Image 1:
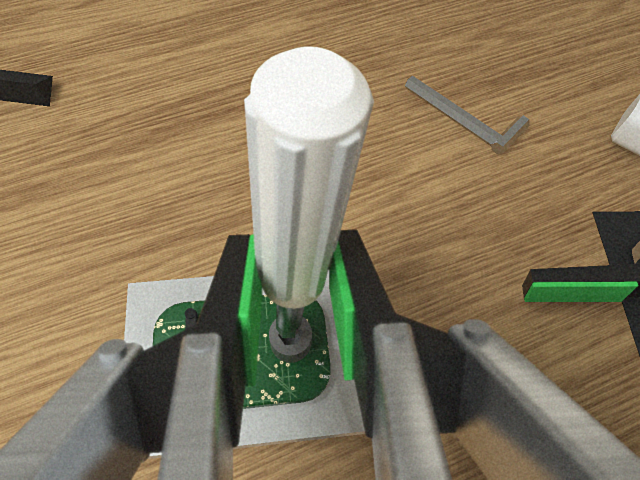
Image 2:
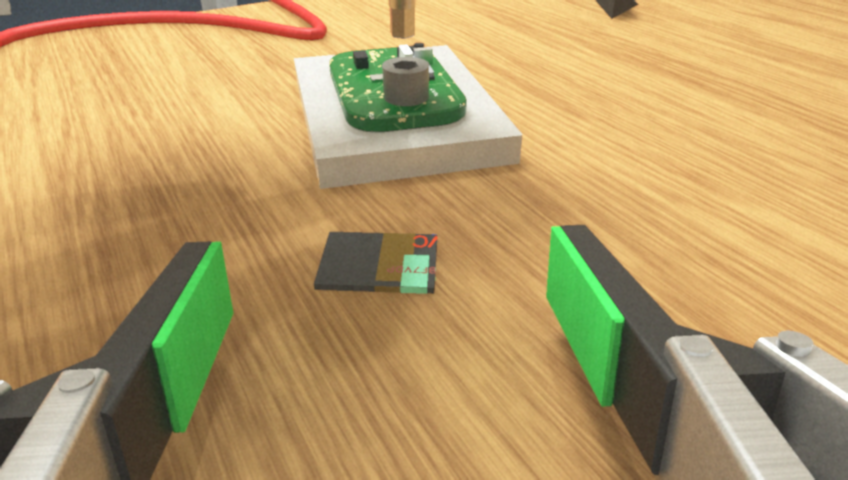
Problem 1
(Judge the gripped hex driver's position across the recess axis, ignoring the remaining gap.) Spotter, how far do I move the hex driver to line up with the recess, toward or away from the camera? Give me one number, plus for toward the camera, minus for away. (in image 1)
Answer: -0.8 mm
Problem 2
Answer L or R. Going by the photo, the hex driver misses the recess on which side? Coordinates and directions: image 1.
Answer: L
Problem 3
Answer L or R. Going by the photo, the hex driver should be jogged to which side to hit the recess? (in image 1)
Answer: R
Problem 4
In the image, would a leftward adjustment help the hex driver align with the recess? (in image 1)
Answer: No
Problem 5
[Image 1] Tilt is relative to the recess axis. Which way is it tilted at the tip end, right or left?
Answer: left
